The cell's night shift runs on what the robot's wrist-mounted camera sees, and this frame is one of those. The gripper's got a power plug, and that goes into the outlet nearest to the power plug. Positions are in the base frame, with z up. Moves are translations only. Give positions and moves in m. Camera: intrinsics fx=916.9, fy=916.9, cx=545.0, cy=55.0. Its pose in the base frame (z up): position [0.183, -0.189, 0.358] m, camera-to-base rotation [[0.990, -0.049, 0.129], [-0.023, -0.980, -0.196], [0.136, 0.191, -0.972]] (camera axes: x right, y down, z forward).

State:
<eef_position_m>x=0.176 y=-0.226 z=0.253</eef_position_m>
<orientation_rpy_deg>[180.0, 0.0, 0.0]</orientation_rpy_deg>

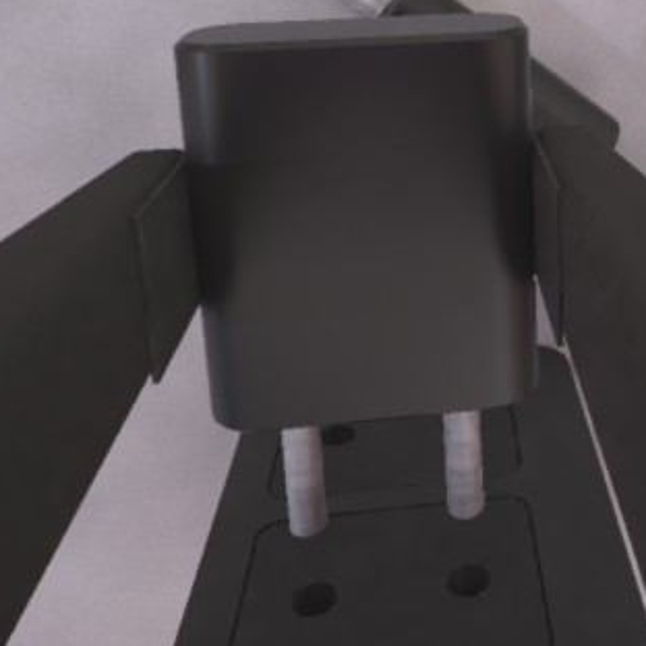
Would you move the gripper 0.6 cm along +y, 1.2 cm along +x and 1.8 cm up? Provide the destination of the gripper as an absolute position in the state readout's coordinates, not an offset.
x=0.188 y=-0.220 z=0.271
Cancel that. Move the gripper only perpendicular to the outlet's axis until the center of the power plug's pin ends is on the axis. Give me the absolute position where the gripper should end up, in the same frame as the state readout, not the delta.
x=0.176 y=-0.226 z=0.253
